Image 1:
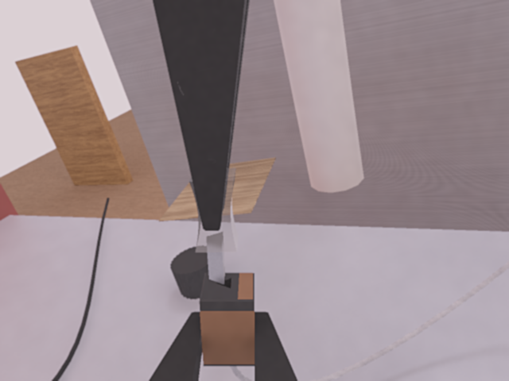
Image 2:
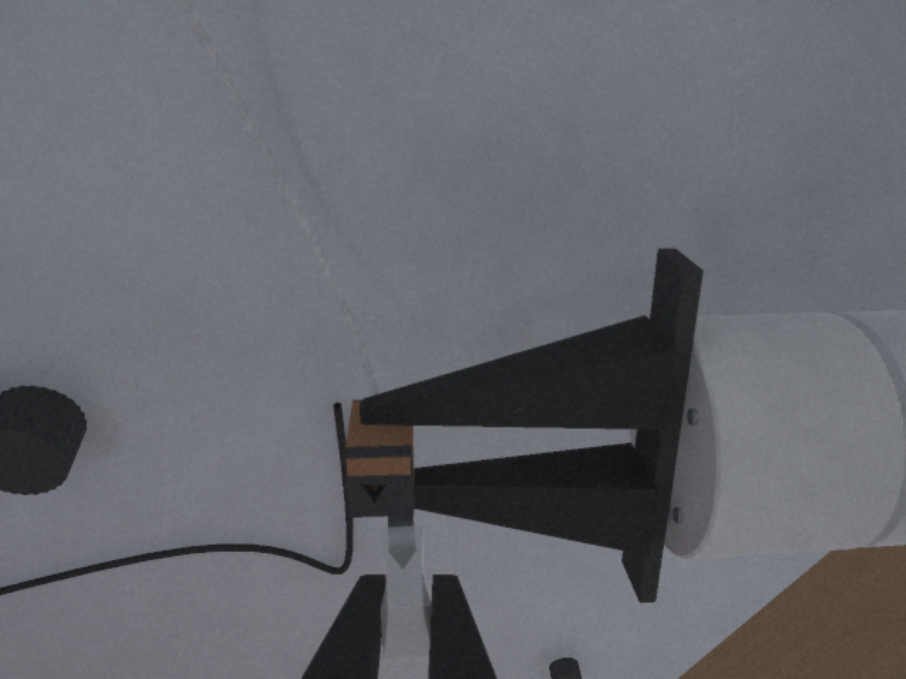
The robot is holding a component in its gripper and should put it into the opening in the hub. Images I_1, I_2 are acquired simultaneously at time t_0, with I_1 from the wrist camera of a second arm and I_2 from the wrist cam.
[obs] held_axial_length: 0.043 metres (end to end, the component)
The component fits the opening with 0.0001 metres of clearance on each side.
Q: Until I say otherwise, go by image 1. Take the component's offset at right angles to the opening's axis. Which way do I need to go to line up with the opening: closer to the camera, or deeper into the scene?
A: Deeper into the scene.

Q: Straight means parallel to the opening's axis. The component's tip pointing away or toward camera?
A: away

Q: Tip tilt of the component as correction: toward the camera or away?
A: As correction, the tip should be tilted 2.9° toward the camera.

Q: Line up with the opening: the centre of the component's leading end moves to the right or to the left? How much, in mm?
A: right, 2.5 mm

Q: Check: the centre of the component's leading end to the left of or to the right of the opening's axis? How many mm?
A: left, 2.5 mm

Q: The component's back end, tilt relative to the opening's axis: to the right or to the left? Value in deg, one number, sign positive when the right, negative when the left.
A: -0.9
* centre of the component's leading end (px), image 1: (219,279)
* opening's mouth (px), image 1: (226,282)
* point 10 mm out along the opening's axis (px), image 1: (225,261)
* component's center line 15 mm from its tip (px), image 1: (217,245)
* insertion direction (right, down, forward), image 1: [0.00, 0.92, 0.39]
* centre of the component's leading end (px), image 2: (399,510)
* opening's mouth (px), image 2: (374,490)
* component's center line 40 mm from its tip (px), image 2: (406,621)
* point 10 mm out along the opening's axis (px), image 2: (372,513)
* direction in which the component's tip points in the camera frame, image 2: [-0.10, -0.41, 0.91]
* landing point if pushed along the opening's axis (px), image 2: (400,495)
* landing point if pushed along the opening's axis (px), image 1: (220,294)

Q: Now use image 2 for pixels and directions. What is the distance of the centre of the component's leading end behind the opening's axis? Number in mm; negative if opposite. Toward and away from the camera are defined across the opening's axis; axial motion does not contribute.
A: 1.2
